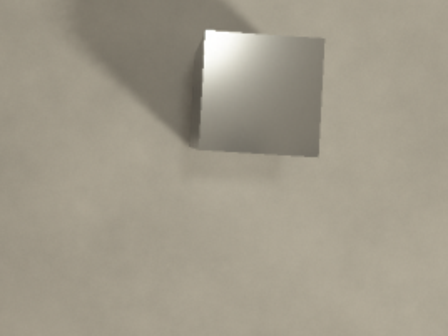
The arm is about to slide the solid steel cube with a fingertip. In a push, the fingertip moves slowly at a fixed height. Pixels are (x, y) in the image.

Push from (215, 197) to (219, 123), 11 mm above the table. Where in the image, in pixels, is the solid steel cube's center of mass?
(248, 99)

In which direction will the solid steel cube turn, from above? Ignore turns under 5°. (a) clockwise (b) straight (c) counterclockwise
a
